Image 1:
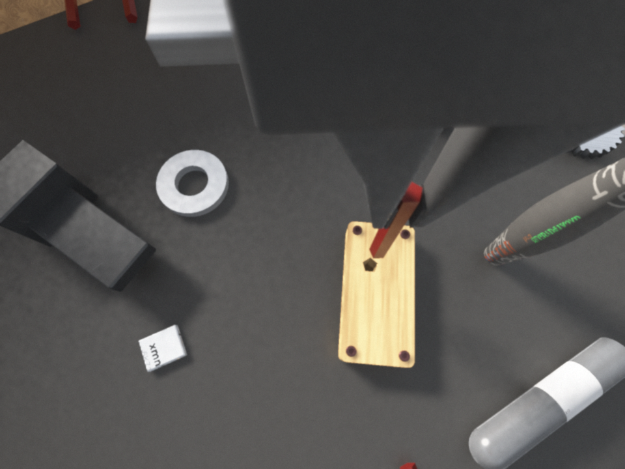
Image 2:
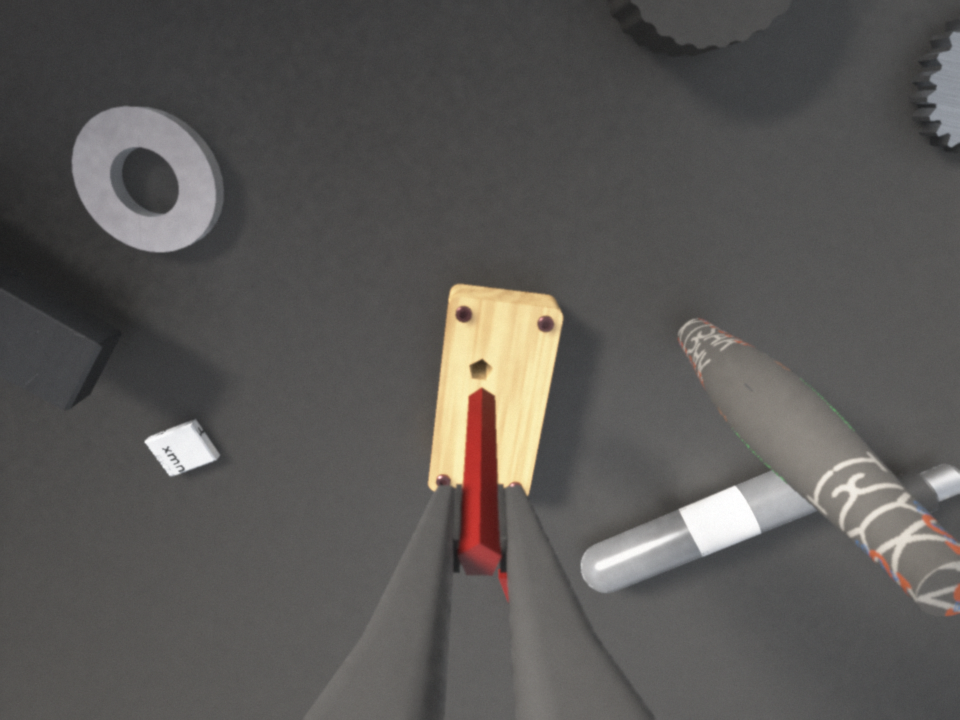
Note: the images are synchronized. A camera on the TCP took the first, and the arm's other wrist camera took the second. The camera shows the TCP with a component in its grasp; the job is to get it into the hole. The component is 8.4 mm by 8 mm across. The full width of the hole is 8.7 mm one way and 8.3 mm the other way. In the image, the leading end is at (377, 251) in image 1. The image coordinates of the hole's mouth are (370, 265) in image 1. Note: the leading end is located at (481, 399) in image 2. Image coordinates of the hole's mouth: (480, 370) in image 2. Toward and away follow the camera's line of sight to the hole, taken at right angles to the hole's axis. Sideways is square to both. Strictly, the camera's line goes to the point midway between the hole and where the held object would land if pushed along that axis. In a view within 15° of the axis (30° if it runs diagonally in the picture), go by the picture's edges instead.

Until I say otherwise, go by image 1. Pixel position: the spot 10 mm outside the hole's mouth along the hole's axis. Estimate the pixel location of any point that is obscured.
(372, 260)
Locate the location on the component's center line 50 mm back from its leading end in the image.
(397, 214)
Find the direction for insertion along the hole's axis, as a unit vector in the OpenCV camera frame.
[0.00, 0.32, 0.95]
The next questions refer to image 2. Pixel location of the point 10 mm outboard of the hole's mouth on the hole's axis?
(480, 382)
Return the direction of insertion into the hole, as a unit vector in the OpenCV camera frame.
[-0.01, -0.39, 0.92]
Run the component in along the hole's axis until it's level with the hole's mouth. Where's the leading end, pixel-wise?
(481, 367)
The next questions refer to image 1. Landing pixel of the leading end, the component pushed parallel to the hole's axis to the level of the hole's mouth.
(370, 263)
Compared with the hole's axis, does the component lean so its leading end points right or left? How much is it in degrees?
Right, 1°
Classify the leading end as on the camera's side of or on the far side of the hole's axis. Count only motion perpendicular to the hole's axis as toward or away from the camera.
Far side
